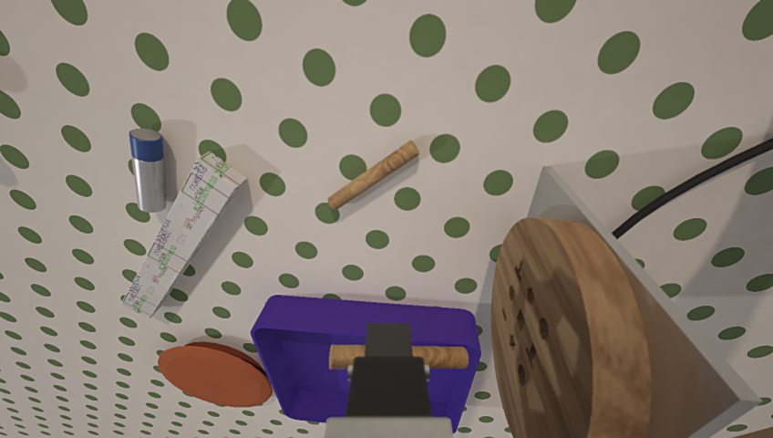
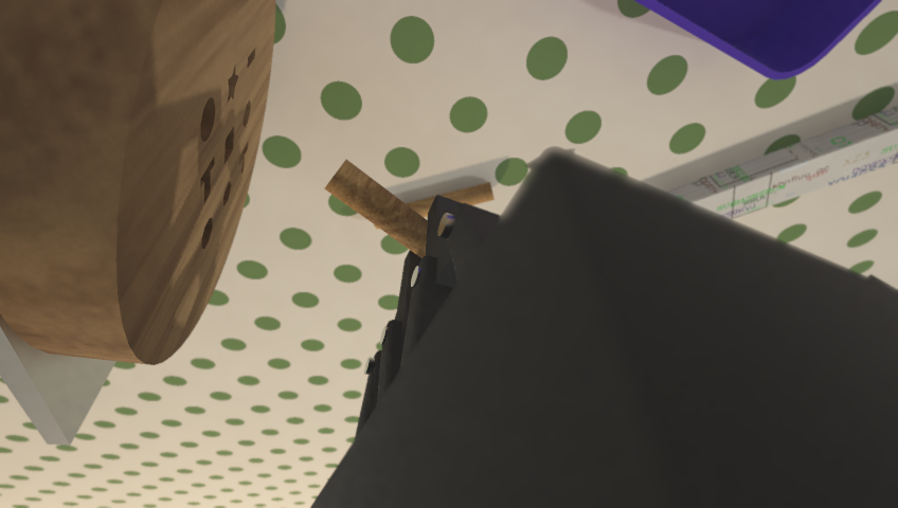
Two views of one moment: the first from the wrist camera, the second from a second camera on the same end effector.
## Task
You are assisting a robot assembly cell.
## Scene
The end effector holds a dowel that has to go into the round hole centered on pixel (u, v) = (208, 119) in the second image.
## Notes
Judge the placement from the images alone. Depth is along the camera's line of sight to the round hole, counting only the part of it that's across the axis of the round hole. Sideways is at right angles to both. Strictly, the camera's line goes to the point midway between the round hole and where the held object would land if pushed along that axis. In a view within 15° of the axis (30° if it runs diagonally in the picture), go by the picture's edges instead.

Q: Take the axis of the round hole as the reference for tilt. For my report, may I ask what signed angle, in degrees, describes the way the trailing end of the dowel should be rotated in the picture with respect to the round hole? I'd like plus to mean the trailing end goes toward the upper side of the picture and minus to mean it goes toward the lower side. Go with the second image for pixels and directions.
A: +22°
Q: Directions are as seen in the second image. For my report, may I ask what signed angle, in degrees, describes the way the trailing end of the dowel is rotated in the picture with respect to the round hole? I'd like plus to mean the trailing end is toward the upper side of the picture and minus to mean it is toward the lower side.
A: -22°
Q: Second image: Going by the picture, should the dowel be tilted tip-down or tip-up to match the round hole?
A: tip-down
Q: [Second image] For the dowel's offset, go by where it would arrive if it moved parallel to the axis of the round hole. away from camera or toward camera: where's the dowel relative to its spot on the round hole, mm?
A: away from camera, 5.5 mm
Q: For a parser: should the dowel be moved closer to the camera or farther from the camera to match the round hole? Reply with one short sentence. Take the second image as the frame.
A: It should be moved closer to the camera.
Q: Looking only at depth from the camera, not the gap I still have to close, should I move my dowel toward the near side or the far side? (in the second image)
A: Toward the near side.
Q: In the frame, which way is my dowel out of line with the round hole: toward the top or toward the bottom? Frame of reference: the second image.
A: bottom
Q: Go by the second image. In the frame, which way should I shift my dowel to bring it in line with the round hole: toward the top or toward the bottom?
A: top
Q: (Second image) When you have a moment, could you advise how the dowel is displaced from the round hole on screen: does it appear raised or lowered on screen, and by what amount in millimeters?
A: Lowered, 3.6 mm
